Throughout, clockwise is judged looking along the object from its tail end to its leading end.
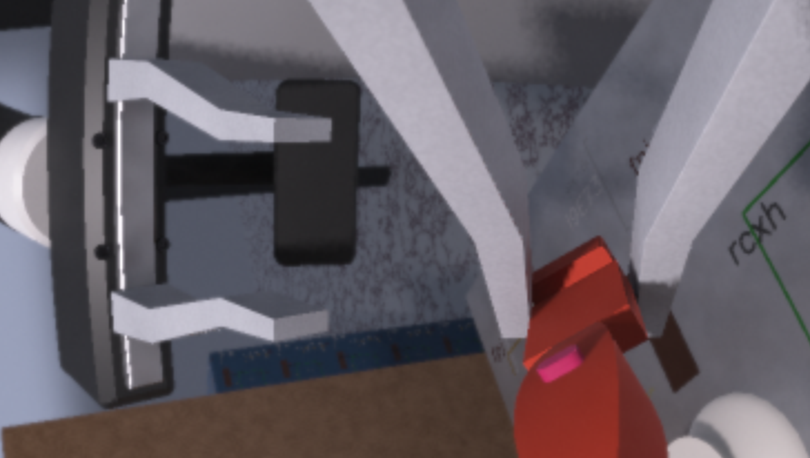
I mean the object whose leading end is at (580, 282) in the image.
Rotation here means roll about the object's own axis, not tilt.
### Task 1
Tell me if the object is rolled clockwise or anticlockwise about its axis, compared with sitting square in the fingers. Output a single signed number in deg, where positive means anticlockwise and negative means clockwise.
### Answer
+30

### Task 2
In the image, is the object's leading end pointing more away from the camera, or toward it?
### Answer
away

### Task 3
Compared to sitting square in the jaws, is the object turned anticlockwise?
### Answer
yes
